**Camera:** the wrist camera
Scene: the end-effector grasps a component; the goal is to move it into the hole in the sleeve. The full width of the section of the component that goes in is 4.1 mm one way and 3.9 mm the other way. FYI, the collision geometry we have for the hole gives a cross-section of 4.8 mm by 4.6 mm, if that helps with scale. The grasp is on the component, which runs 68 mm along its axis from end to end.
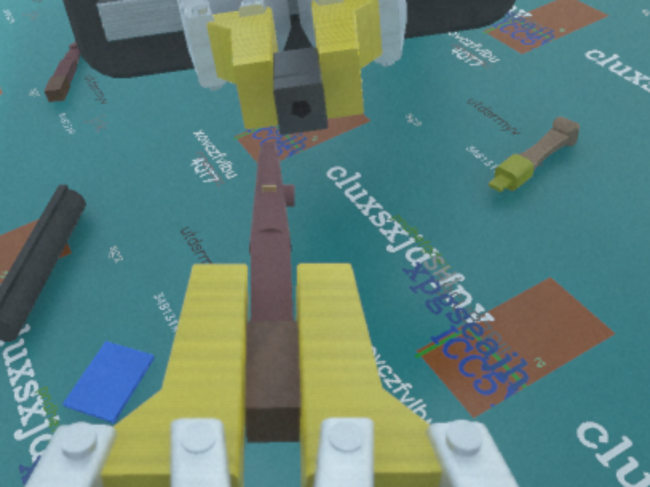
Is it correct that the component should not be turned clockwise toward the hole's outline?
Yes
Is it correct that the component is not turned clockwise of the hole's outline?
No
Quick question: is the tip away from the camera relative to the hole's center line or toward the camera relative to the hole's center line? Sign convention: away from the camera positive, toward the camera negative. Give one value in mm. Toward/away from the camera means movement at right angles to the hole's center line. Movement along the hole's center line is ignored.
5.8
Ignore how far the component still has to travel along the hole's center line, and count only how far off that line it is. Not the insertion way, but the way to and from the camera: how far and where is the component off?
5.8 mm too far from the camera
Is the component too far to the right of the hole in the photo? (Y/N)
N
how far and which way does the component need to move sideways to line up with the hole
7.6 mm right
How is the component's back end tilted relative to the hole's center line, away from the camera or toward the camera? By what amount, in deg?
away, 10.3 degrees
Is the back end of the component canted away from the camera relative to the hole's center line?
yes
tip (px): (268, 147)
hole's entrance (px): (301, 109)
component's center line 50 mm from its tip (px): (271, 329)
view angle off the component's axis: 38.6 degrees
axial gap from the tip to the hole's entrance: 6.8 mm
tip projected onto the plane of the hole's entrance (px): (268, 133)
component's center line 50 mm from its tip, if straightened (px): (267, 292)
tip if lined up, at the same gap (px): (302, 123)
